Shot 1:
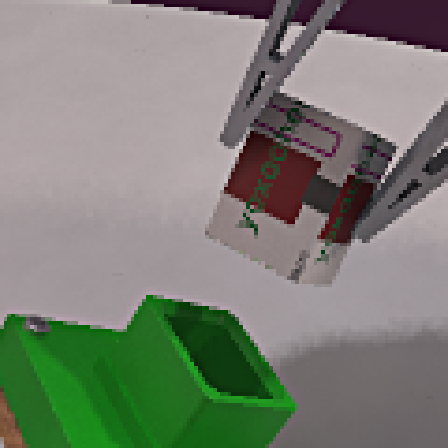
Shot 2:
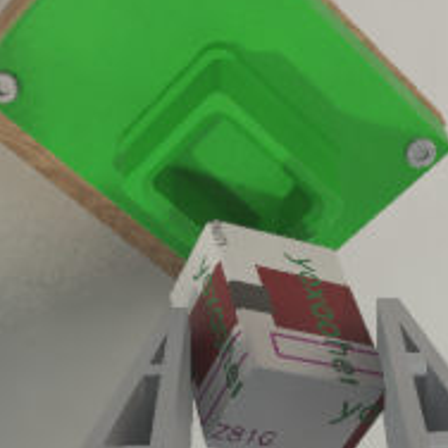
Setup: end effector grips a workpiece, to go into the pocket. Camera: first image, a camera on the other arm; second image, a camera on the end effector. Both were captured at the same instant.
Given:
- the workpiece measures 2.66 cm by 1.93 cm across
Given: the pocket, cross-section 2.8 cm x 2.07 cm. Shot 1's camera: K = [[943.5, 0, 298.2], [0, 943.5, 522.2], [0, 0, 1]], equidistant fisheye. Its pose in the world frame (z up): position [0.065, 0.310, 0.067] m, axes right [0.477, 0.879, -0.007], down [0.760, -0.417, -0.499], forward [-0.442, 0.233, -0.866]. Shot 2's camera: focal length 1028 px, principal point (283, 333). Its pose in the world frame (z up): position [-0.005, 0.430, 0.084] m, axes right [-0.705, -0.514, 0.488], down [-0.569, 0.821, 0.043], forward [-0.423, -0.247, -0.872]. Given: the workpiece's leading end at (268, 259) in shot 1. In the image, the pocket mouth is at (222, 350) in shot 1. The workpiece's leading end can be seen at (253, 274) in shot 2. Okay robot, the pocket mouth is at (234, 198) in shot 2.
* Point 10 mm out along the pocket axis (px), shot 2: (234, 221)
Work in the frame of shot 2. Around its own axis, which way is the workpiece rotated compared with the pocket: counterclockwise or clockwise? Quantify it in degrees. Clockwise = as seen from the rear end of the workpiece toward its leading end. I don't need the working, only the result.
Counterclockwise, 20.0 degrees
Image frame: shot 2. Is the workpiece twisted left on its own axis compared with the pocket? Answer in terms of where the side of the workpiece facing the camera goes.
Yes
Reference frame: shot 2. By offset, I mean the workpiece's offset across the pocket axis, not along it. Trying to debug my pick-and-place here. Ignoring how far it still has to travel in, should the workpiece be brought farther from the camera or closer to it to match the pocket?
Closer
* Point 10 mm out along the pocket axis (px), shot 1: (244, 318)
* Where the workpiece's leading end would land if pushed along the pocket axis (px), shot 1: (213, 337)
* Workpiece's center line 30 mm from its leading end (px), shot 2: (291, 392)
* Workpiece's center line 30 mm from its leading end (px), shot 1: (323, 140)
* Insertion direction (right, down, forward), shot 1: [-0.56, 0.65, 0.52]
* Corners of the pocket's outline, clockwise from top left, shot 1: (164, 306), (228, 319), (280, 396), (214, 387)
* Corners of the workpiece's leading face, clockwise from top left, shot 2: (208, 217), (338, 249), (292, 324), (167, 298)
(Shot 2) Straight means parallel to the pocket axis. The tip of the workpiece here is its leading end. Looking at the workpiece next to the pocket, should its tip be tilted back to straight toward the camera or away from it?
Its tip should be tilted back away from the camera.
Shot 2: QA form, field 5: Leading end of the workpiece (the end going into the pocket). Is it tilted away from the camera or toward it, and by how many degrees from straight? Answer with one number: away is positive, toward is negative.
-10.9°
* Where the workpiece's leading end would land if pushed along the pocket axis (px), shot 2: (250, 214)
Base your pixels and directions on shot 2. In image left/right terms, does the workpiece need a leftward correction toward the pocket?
Yes
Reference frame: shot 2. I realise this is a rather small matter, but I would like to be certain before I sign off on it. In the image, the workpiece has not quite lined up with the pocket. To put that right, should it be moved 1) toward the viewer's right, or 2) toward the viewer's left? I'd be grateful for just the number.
2
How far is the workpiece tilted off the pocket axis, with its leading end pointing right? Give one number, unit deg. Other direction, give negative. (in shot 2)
-10.7
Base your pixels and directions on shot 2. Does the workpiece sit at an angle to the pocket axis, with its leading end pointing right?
No
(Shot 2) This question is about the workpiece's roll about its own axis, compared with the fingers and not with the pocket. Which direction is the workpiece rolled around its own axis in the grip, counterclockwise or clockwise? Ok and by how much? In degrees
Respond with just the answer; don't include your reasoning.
Clockwise, 28.6 degrees
